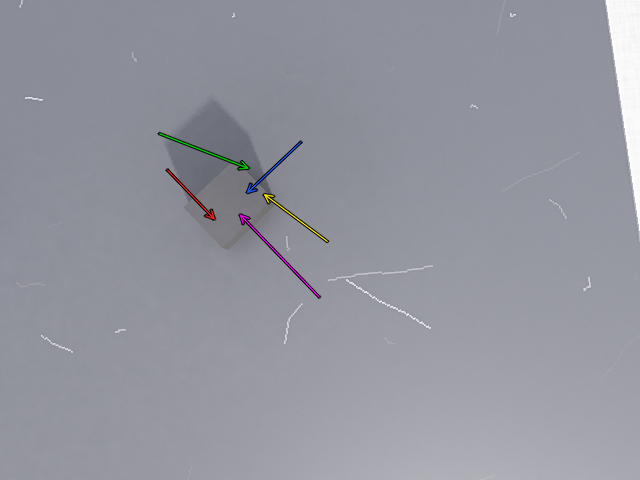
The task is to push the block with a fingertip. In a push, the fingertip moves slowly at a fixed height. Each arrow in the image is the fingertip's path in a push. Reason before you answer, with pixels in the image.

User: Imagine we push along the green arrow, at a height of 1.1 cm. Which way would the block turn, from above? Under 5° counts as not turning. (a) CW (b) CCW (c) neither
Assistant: Center of mass: [231, 205]
Path: [159, 133] to [247, 168]
Looking along the push, its line passes 1.7 cm left of the center of mass.
Pushing on the left turns it clockwise.
Answer: a
